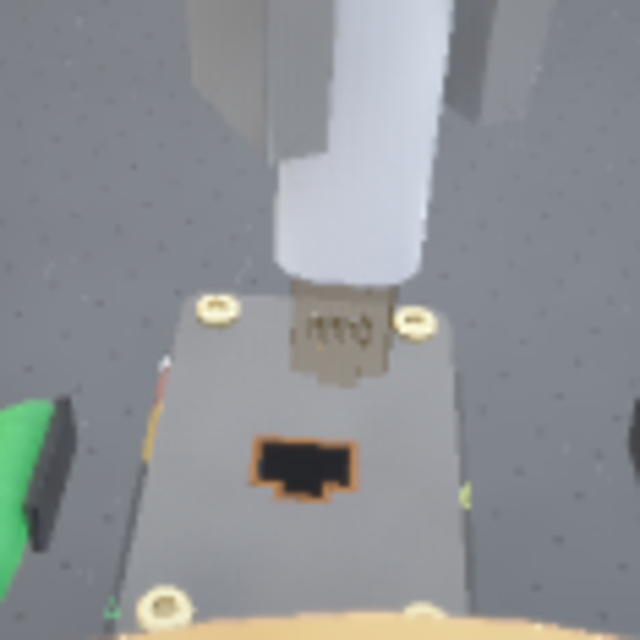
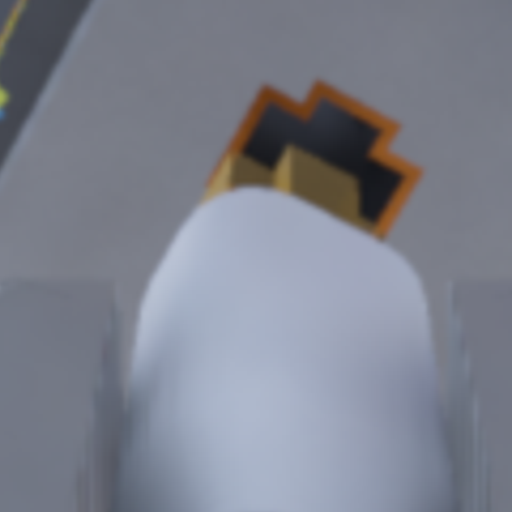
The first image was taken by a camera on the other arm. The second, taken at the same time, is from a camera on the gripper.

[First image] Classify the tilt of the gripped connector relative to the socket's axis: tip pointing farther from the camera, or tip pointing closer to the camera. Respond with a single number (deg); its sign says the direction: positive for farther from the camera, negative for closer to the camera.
-6
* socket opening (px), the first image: (304, 463)
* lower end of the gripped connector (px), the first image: (337, 360)
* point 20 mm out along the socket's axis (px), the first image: (311, 348)
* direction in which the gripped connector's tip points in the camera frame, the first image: [-0.07, 0.80, 0.60]
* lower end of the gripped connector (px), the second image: (283, 228)
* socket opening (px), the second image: (315, 177)
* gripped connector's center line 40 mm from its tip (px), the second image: (283, 500)
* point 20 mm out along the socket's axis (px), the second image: (334, 248)
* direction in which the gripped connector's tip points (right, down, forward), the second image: [0.00, -0.36, 0.93]
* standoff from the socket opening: 18 mm
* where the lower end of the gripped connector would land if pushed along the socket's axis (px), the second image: (272, 168)
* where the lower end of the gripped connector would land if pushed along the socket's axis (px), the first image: (329, 459)
